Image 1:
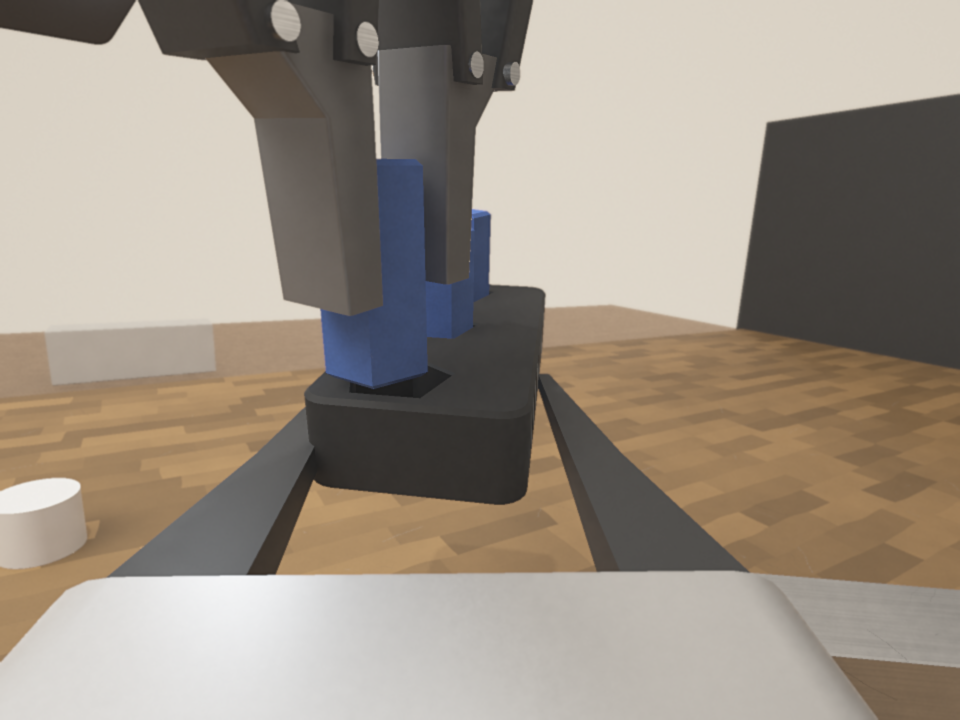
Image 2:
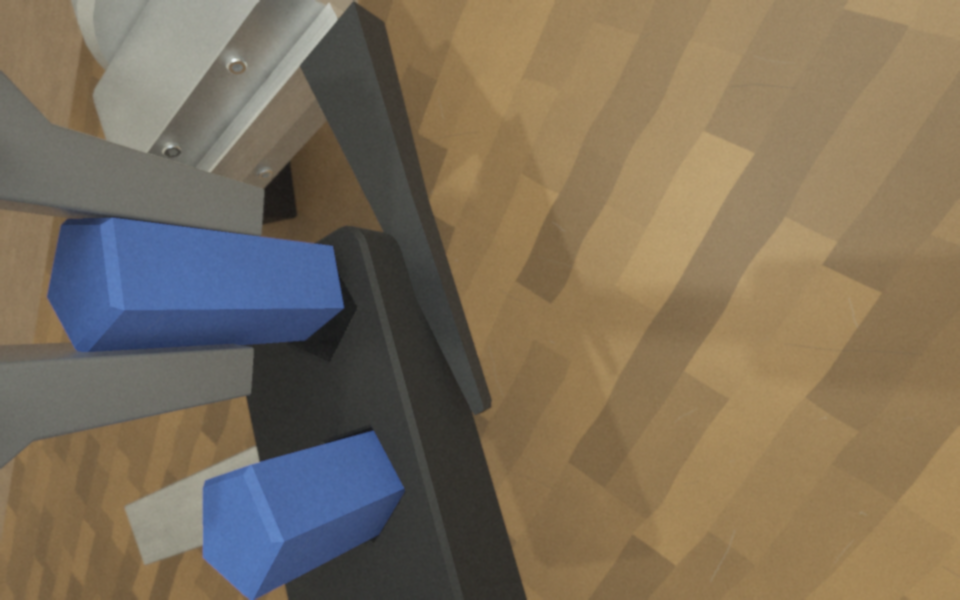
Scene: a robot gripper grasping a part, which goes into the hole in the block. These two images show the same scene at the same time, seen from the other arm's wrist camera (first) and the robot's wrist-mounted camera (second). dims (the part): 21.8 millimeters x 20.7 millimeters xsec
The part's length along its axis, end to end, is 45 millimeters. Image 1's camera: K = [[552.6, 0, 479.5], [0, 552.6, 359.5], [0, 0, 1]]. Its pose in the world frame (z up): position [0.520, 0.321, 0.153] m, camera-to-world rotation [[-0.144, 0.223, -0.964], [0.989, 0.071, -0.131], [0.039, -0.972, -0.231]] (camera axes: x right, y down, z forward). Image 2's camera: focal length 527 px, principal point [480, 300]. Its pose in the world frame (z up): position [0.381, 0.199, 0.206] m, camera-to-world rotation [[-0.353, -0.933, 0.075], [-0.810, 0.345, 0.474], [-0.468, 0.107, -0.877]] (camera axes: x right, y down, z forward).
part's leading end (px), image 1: [379, 371]
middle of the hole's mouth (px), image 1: [398, 376]
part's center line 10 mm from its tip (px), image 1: [376, 328]
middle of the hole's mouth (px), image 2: [314, 309]
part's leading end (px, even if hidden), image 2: [311, 288]
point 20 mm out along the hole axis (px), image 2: [233, 308]
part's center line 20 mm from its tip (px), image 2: [229, 285]
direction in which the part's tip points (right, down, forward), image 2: [0.50, 0.01, 0.87]
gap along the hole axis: 2.4 mm
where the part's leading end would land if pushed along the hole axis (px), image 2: [320, 288]
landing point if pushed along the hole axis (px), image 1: [379, 381]
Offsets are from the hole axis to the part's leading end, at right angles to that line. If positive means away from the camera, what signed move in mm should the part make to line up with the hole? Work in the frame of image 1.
+2.6 mm
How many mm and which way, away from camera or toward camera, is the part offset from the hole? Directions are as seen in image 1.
2.6 mm toward the camera.
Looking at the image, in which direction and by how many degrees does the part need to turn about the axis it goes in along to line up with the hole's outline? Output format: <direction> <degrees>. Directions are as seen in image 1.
counterclockwise 25
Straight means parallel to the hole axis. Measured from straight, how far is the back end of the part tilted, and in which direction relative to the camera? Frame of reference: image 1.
2°, away from the camera
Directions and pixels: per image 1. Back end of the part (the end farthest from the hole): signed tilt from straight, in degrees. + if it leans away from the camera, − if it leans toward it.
2°
